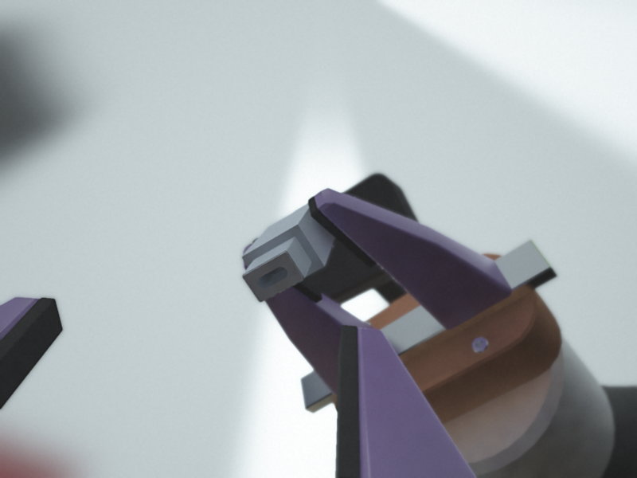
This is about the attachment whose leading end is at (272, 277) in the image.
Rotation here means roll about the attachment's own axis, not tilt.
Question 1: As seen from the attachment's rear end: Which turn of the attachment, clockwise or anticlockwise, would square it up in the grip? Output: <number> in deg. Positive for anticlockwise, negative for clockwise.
-6
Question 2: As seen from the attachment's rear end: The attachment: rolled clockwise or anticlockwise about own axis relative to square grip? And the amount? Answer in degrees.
6 deg anticlockwise
